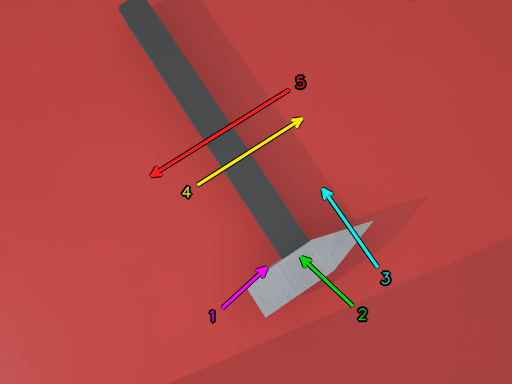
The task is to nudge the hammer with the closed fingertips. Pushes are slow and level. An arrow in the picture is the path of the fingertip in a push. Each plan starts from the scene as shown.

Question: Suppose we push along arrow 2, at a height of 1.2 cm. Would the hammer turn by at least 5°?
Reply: No.

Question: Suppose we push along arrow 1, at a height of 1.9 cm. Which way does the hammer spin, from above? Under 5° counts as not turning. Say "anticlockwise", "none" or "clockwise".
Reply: none

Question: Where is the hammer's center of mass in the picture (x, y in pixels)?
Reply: (288, 246)
